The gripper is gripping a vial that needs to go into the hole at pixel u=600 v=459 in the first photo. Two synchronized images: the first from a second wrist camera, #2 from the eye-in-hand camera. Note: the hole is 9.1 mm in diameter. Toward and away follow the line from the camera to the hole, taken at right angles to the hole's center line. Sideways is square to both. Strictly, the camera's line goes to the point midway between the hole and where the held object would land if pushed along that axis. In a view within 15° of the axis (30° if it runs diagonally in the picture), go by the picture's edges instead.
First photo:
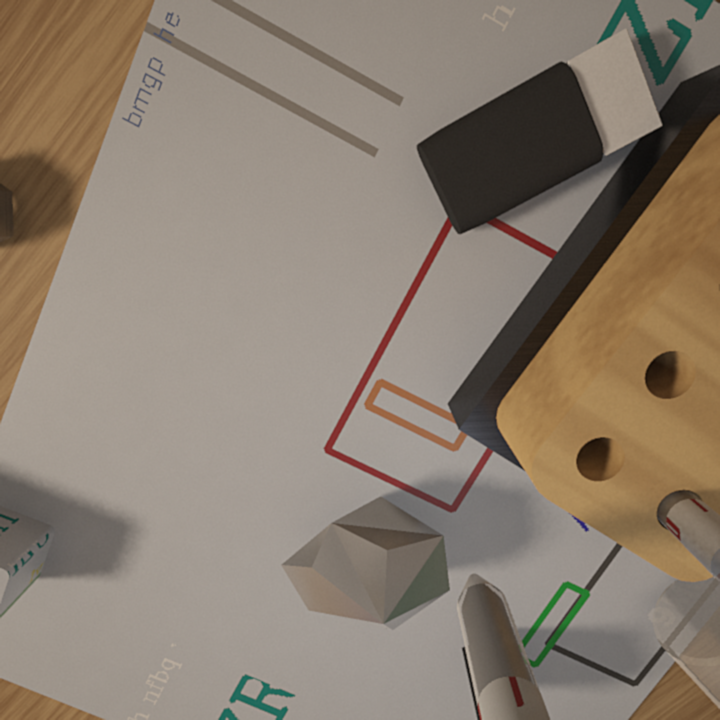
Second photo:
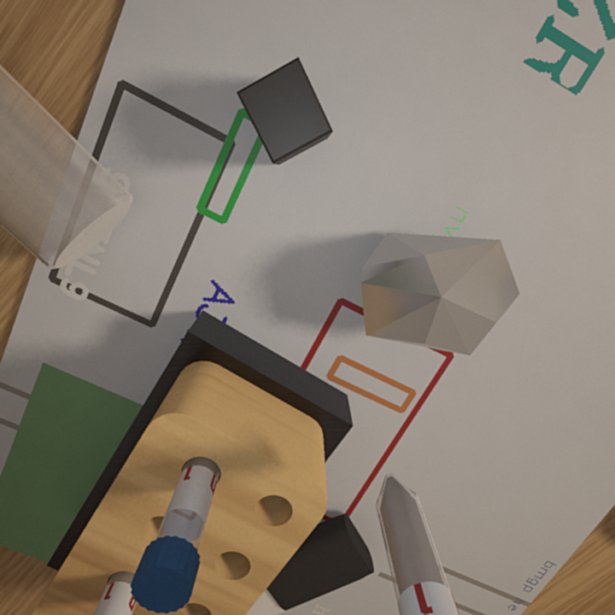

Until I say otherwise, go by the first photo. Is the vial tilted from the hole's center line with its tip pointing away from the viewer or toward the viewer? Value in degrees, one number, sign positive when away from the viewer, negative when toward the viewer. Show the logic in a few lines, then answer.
Tip at x=474, y=578
20 mm back along its center line: x=498, y=664
If it were straight, that would be at x=501, y=671
The difference has a component of 7.2 px toward the viewer
At about 6.02 px/mm, that's 7.2 / 6.02 = 1.2 mm
Its rear end leans asin(1.2 / 20) = 3° that way, so its tip points away from the viewer
So: 3

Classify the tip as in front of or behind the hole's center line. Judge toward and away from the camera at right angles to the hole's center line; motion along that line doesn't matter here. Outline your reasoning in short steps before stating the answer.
The first photo: tip at x=474, y=578, hole at x=600, y=459
The second photo: tip at x=389, y=477, hole at x=273, y=510
Let g be the gap along the axis, d the offset away from the first photo's camera, and s the offset to the right in the first photo
s ≈ -30.7 mm
In the first photo it looks 1.7 mm out along the axis: 0.56 g + 0.81 d + 0.21 s = 1.7
In the second photo it looks -7.9 mm out along the axis: 0.66 g - 0.6 d + 0.45 s = -7.9
Solving: g = 11.1 mm, d = 2.4 mm
So: Behind

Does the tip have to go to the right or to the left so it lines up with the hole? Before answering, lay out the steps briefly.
Tip at x=474, y=578, hole at x=600, y=459
Gap along the axis ≈ 11.0 mm
Pushed straight in, it lands at x=463, y=542
Its miss has a component of 160.2 px to the left
Scale that way ≈ 5.22 px/mm
Offset = 160.2 / 5.22 = 30.7 mm
So: Right
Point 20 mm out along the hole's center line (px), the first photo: x=656, y=516
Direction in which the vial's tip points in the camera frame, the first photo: [0.03, -0.19, 0.98]
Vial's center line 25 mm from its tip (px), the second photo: x=422, y=591
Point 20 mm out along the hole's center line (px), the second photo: x=266, y=584
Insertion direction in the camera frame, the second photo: [-0.01, -0.29, 0.96]
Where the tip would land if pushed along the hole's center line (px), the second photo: x=381, y=445

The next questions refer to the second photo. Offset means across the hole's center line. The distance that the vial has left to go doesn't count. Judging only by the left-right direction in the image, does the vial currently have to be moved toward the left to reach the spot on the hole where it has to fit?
Yes

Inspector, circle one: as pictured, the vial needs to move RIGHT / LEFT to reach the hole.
Left
